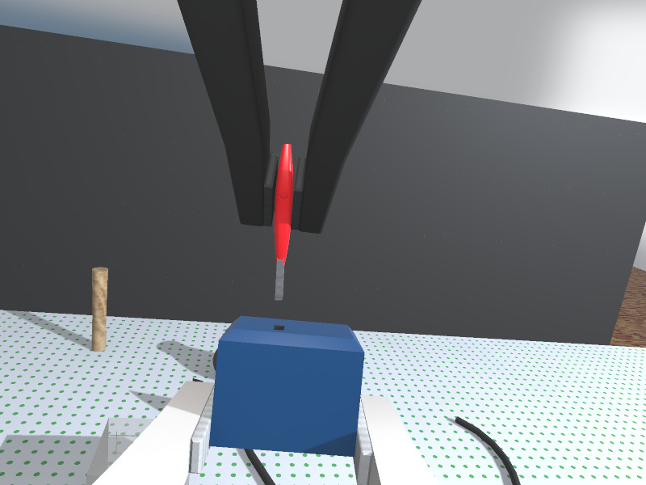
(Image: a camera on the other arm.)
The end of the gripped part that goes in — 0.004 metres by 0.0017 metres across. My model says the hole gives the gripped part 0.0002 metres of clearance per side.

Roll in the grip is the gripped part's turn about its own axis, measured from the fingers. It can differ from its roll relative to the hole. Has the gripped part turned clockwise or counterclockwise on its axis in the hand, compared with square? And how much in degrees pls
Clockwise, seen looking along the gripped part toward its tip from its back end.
Hard to tell from this view: somewhere between 18° clockwise and 10° counterclockwise. A closer look or another angle would help.
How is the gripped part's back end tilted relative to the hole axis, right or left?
left
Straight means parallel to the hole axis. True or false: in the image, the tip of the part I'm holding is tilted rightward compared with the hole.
True
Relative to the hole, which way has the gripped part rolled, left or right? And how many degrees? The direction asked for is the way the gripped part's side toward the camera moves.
Can't tell exactly from this view: somewhere between 23° left and 5° right. A closer look or another angle would help.
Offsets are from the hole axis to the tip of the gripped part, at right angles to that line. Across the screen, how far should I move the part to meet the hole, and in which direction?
0.6 mm to the right
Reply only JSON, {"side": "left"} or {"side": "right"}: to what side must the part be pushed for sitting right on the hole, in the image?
{"side": "right"}
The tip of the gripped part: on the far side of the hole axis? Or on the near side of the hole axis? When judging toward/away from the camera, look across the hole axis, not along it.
far side
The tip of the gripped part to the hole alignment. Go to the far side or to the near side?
near side
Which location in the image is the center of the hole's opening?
[279, 327]
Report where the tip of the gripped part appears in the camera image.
[278, 299]
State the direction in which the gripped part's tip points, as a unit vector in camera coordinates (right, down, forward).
[-0.05, 1.00, 0.01]
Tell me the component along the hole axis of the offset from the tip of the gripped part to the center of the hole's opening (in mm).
3.0
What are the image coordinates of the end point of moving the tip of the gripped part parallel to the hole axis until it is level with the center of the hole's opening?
[277, 311]
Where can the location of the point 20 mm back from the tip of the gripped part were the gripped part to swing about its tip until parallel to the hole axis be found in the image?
[286, 215]
